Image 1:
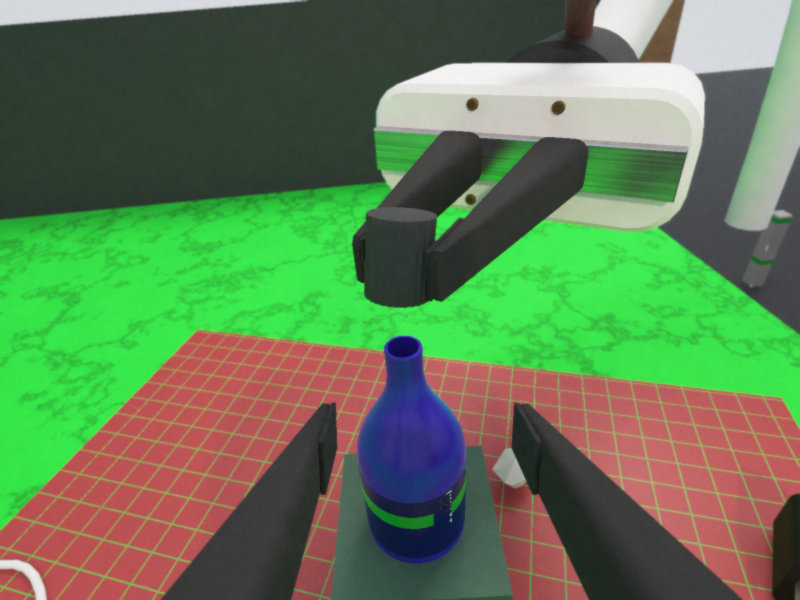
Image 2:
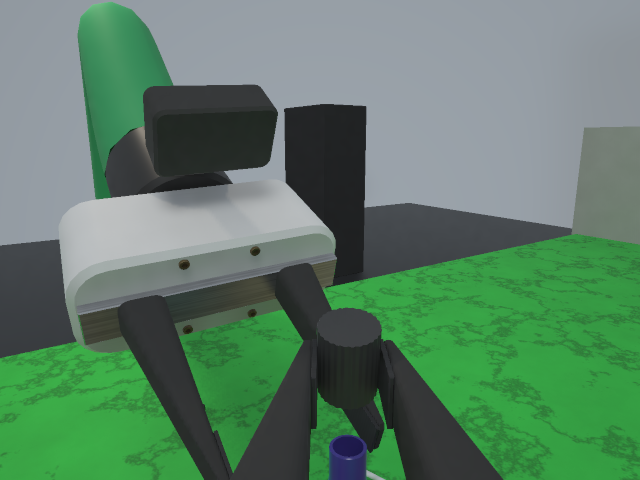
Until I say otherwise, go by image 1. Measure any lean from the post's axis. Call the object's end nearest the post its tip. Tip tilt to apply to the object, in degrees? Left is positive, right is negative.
-7°
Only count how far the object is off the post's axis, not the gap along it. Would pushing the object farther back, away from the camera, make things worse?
No
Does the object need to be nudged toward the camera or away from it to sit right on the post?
Away from it
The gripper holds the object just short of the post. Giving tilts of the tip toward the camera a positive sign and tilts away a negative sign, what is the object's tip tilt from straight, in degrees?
+12°
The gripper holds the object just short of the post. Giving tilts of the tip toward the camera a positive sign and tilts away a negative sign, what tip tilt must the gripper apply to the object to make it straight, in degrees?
-12°
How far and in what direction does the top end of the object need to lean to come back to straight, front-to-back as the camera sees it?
12° toward the camera
